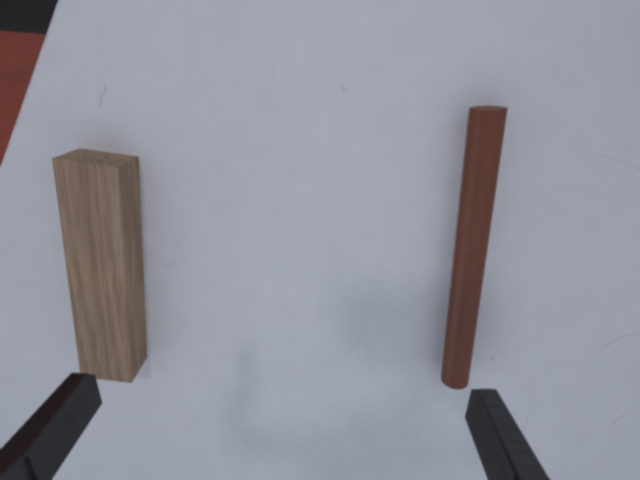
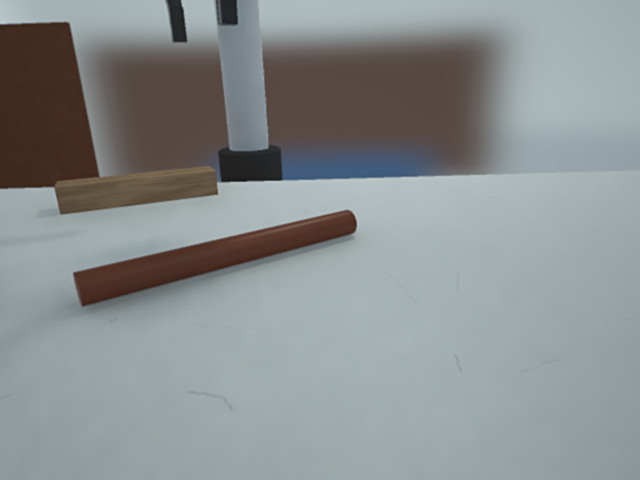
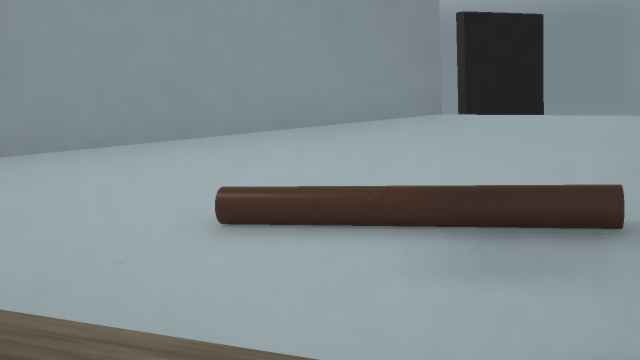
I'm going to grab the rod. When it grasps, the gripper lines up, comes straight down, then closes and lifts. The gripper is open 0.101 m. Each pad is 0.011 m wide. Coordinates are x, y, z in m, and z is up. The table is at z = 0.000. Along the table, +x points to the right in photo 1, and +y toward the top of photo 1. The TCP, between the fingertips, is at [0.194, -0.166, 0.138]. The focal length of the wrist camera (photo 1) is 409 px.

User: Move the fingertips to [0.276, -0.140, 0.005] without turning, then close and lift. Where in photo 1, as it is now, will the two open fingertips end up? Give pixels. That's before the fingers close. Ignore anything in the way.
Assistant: [366, 172] and [553, 178]

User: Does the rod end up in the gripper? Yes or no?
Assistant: Yes

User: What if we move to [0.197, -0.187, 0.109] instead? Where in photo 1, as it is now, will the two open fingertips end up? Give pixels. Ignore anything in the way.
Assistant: [162, 372] and [442, 383]

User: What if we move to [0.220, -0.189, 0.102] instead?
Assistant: [230, 364] and [499, 375]

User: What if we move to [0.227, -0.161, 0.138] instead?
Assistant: [217, 375] and [596, 390]

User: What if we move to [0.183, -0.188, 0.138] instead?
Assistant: [81, 442] and [421, 456]

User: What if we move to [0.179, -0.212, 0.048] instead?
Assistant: [180, 326] and [373, 334]

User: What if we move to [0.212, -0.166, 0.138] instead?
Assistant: [166, 389] and [536, 404]
